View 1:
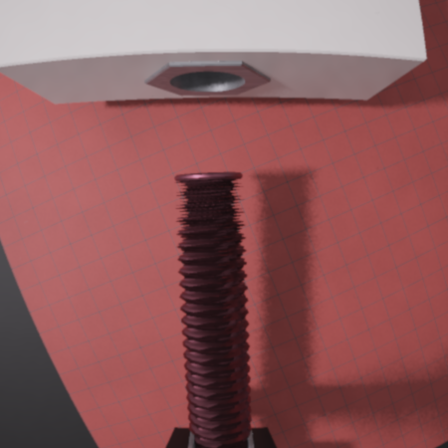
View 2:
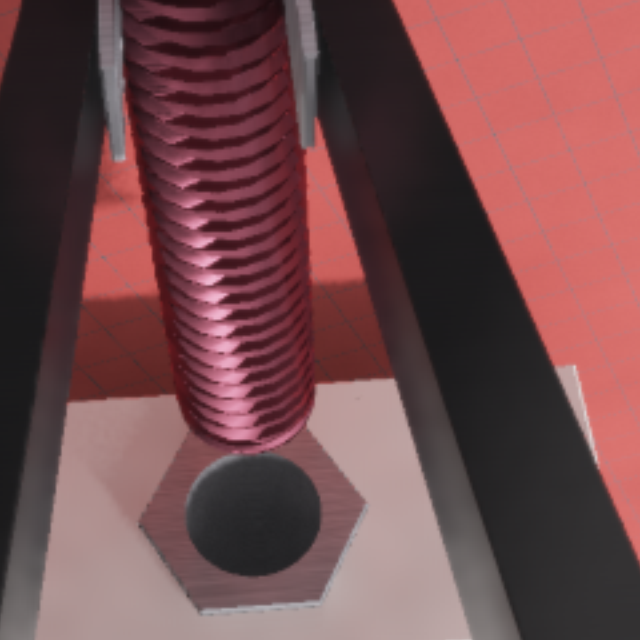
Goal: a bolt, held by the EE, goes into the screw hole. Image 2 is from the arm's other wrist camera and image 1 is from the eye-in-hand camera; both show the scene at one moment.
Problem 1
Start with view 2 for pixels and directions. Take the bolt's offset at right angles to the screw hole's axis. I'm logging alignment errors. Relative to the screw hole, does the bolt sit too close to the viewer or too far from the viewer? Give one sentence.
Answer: It sits too far from the viewer.

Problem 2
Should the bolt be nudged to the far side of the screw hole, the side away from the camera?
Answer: No

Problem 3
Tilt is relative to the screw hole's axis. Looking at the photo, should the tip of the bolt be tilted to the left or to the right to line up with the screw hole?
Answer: To the left.

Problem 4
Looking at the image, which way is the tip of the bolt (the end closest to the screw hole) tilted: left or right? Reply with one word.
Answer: right

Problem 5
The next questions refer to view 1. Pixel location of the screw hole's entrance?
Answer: [207, 82]

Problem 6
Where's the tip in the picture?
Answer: [208, 173]

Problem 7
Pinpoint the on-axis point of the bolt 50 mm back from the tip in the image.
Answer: [216, 344]

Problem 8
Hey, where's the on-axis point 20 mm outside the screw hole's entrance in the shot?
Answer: [207, 154]

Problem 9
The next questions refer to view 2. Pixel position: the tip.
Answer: [247, 396]

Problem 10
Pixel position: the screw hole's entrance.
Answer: [253, 512]

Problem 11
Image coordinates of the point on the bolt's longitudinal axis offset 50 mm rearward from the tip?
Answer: [222, 173]

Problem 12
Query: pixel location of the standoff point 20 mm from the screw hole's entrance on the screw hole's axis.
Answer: [250, 447]

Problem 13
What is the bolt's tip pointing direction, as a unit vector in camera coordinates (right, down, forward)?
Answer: [0.06, 0.65, 0.76]

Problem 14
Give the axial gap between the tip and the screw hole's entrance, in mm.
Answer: 25.0 mm

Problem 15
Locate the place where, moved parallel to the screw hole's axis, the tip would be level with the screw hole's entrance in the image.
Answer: [250, 480]

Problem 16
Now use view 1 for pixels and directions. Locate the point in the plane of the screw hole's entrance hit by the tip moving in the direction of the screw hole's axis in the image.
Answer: [207, 87]

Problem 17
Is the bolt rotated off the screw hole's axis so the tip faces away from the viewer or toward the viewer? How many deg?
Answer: Toward, 1°
